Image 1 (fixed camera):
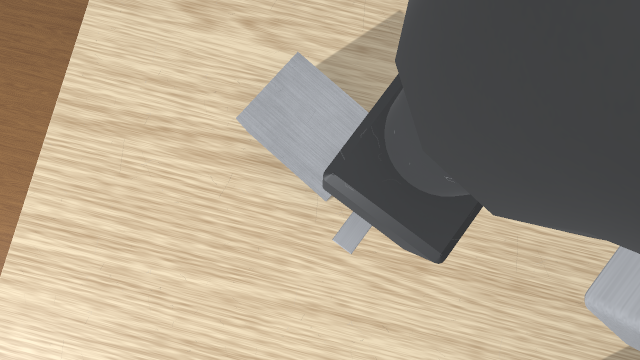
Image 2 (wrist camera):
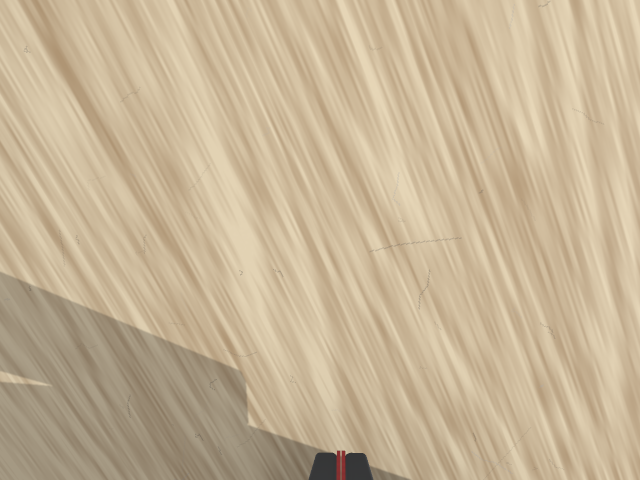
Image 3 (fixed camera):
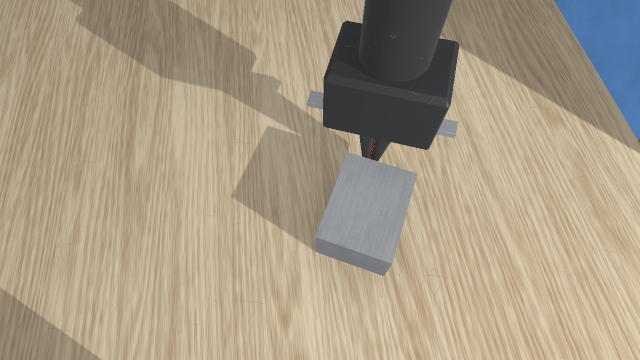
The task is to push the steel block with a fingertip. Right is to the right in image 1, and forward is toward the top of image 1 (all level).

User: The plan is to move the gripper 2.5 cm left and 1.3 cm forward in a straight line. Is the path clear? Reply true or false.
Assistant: false
